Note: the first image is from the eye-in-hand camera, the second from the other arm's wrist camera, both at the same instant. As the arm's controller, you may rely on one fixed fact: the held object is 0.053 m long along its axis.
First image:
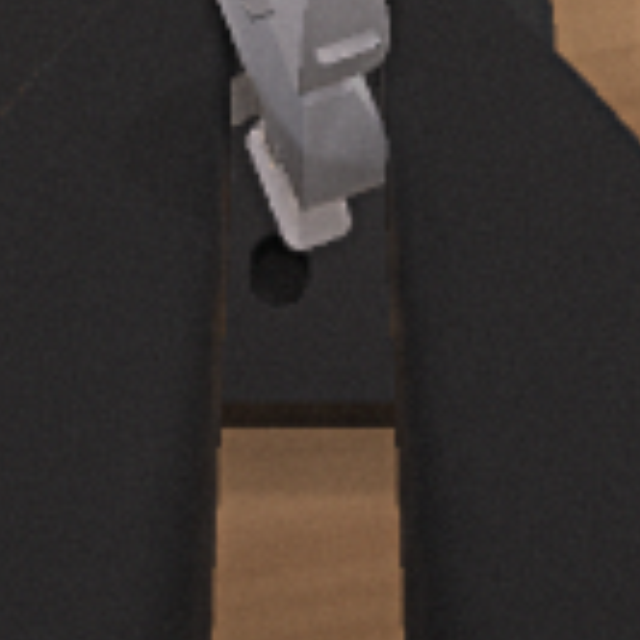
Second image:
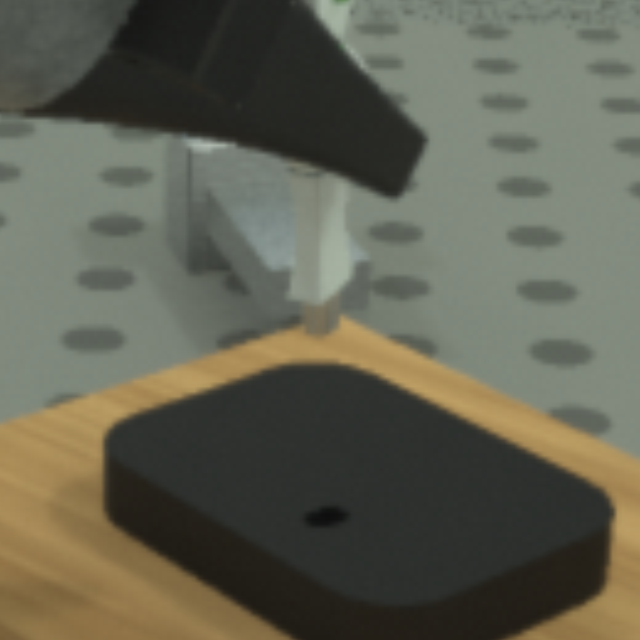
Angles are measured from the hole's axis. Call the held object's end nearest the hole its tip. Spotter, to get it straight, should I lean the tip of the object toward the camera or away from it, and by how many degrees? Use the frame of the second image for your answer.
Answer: Toward the camera, 4°
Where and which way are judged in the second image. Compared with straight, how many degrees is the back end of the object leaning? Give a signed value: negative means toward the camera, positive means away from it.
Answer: -4°
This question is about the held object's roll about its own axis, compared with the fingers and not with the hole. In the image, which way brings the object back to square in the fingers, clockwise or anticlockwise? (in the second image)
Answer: clockwise
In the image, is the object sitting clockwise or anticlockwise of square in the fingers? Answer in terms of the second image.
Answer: anticlockwise
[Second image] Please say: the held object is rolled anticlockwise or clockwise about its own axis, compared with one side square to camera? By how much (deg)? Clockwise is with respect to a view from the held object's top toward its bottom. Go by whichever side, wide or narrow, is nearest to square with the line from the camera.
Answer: Unclear from this view: probably between 39° clockwise and 12° anticlockwise. A closer look or another angle would help.
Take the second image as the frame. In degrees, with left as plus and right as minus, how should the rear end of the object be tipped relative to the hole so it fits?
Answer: -2°
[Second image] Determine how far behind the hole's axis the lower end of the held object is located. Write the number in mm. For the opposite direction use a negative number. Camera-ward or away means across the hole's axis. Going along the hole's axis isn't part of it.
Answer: -3.5
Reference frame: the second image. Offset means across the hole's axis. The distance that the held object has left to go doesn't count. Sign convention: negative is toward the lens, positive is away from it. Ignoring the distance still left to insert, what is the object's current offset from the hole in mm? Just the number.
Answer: -3.5
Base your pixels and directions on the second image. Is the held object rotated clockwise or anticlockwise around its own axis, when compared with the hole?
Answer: anticlockwise
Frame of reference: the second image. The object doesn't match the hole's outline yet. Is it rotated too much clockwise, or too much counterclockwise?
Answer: It's rotated too much counterclockwise.
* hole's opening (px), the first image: (279, 267)
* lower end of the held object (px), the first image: (297, 201)
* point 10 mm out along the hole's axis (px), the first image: (277, 231)
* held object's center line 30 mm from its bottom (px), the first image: (306, 67)
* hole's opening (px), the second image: (325, 515)
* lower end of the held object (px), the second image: (321, 326)
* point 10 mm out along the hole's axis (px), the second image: (328, 444)
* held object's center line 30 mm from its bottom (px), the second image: (319, 88)
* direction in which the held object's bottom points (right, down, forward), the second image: [0.02, 0.85, 0.53]
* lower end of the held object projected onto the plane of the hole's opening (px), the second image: (314, 528)
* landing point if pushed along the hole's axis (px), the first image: (299, 306)
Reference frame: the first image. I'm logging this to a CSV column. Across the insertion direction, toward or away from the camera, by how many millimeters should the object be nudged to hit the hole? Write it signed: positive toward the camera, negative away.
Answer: -3.4
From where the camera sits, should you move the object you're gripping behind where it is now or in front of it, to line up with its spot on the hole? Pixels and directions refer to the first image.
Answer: Behind
